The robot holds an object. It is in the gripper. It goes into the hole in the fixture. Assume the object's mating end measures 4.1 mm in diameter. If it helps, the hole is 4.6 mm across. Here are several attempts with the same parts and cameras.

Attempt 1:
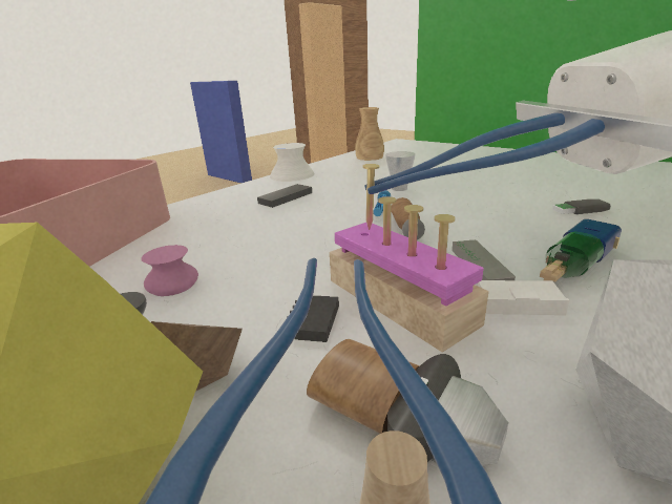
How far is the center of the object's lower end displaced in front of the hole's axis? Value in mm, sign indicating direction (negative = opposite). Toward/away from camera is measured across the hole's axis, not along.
-3

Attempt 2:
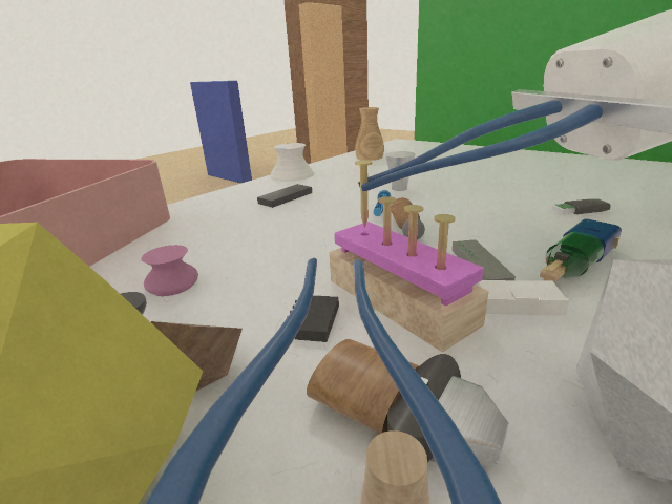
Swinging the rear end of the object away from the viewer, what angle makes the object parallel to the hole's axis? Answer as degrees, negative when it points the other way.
0
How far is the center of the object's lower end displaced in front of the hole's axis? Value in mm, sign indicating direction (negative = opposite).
0

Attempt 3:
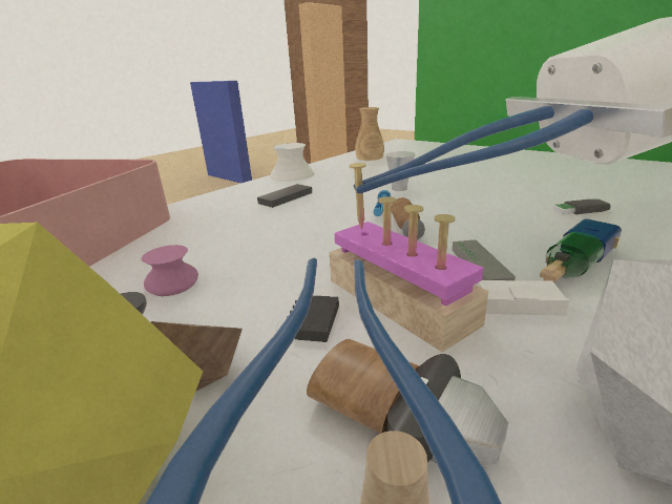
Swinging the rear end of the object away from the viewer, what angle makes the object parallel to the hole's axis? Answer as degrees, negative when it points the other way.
1
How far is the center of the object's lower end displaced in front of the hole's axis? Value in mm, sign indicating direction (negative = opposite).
-2

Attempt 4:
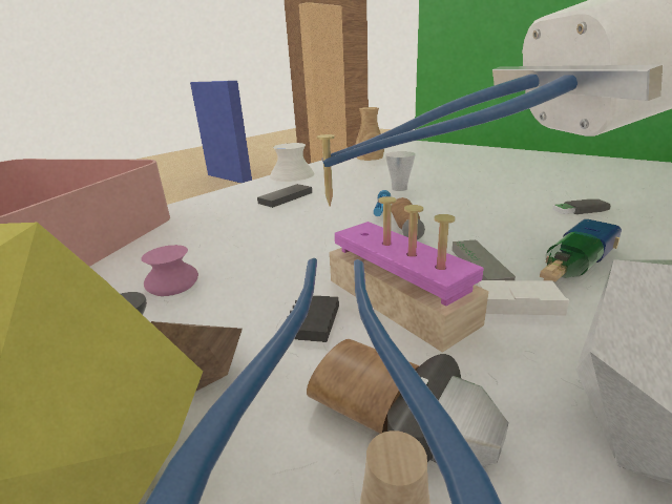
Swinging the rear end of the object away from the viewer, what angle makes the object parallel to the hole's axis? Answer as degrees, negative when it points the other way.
0
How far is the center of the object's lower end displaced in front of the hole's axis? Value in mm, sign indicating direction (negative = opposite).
4

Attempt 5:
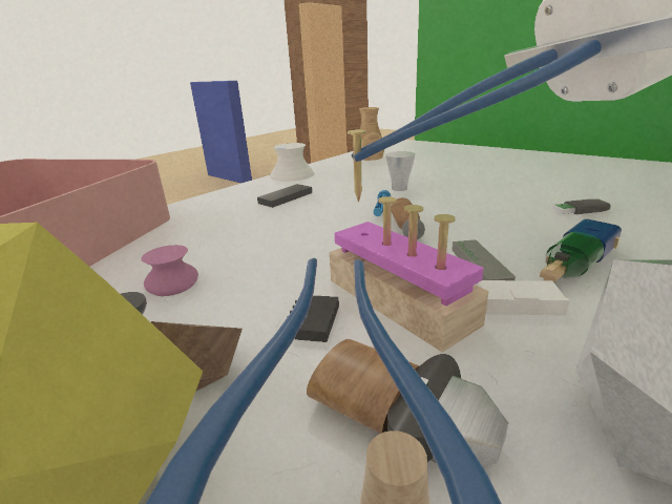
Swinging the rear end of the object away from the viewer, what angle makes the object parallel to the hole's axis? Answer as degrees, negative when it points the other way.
0
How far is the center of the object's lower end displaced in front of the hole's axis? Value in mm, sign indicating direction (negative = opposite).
3

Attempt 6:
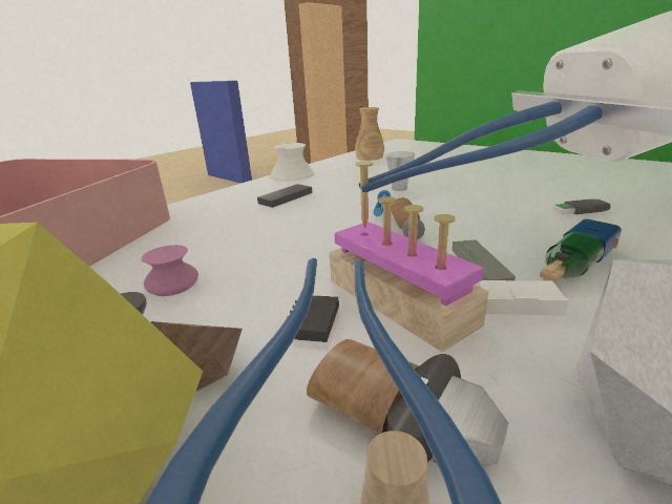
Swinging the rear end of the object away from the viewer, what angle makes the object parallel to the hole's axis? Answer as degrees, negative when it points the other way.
0
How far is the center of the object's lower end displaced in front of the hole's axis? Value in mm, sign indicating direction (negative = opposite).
0

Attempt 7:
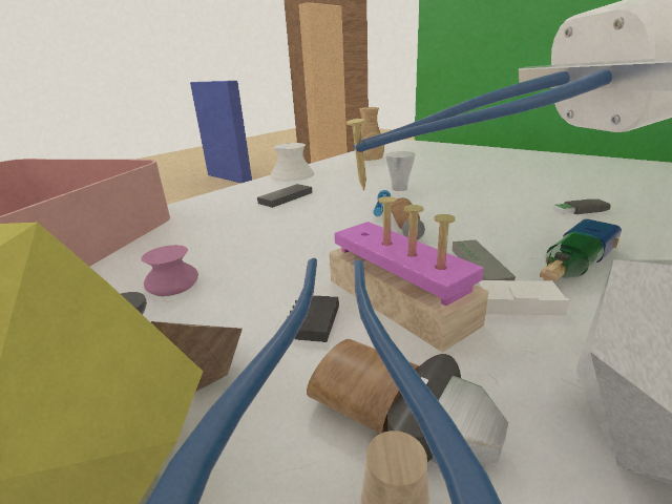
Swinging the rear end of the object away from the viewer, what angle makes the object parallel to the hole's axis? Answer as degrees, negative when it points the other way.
5
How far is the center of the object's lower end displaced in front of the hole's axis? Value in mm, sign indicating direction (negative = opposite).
-2

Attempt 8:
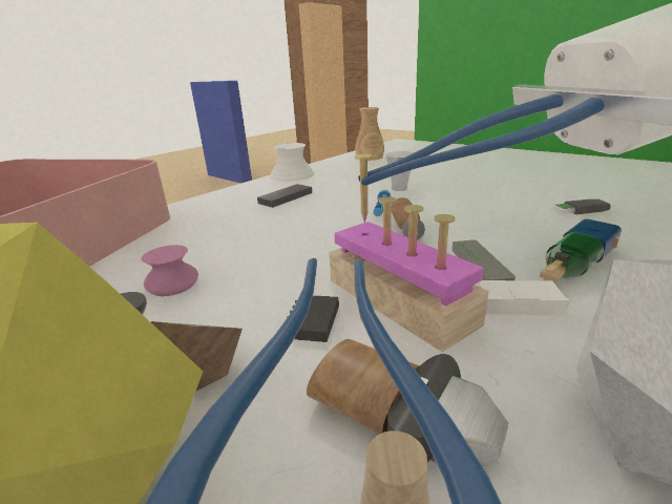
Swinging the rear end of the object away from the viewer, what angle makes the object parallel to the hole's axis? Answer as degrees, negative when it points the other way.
0
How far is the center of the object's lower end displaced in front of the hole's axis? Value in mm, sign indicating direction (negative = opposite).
0
